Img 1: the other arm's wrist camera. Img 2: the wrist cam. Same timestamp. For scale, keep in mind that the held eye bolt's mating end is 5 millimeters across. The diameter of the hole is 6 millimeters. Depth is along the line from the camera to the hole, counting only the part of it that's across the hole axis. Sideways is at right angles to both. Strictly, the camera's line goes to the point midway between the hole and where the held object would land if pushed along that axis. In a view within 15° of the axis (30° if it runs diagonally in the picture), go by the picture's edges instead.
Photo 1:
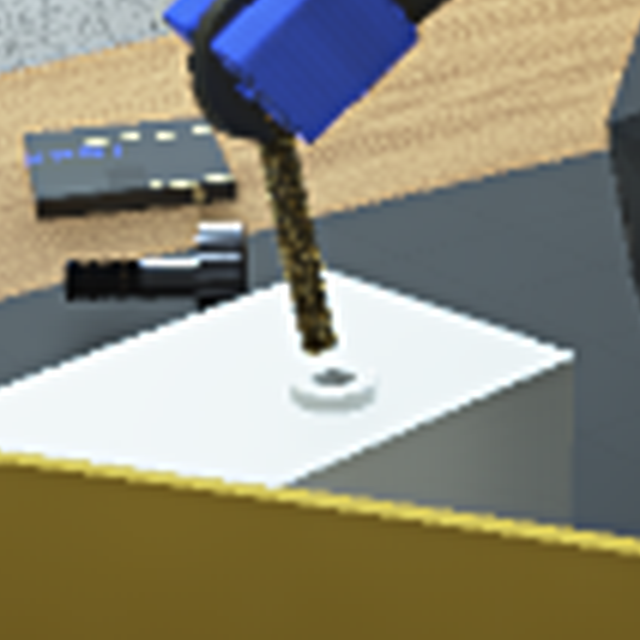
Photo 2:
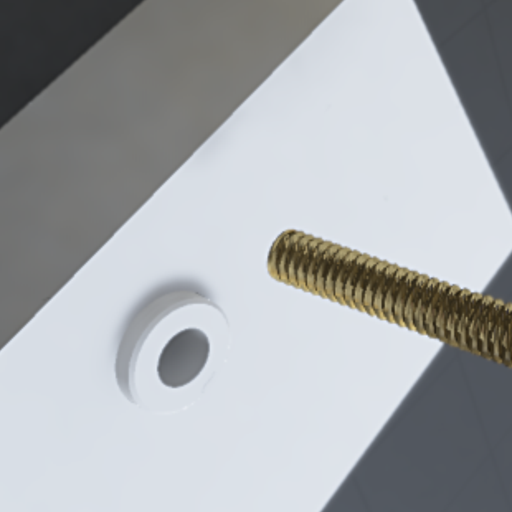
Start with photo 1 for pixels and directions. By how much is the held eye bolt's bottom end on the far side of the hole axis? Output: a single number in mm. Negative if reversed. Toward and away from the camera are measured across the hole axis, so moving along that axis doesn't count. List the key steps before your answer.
Photo 1: tip at [319, 348], hole at [333, 378]
Photo 2: tip at [283, 253], hole at [184, 357]
Let g be the gap along the axis, d the offset away from photo 1's camera, and s the offset to the right in photo 1
s ≈ -1.6 mm
In photo 1 it looks 3.7 mm out along the axis: 0.92 g + 0.39 d = 3.7
In photo 2 it looks -11.9 mm across the axis (down is positive): 0.83 d + 0.55 s = -11.9
Solving: g = 9.7 mm, d = -13.3 mm
Answer: -13.3
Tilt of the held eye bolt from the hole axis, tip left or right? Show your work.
Tip at [319, 348]
20 mm back along its center line: [287, 196]
If it were straight, that would be at [316, 194]
The difference has a component of 28.8 px left
At about 8.43 px/mm, that's 28.8 / 8.43 = 3.4 mm
Its back end leans asin(3.4 / 20) = 10° that way, so its tip points right
Answer: right
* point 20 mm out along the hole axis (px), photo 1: [330, 233]
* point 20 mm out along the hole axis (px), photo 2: [326, 441]
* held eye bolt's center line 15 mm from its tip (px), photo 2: [421, 303]
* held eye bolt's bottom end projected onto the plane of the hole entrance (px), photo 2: [216, 223]
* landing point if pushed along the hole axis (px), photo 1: [321, 420]
